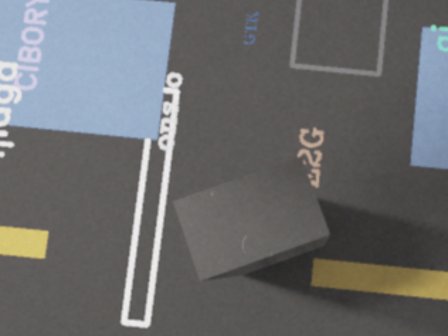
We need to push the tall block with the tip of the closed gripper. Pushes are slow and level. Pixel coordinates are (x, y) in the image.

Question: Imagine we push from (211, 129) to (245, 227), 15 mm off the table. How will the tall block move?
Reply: It slides, and turns counterclockwise by about 25° (seen from above).
